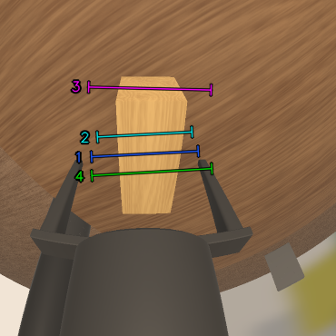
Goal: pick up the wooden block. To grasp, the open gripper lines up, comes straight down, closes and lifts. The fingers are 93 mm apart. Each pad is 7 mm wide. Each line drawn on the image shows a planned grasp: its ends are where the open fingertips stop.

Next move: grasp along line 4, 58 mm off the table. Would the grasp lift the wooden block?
No.
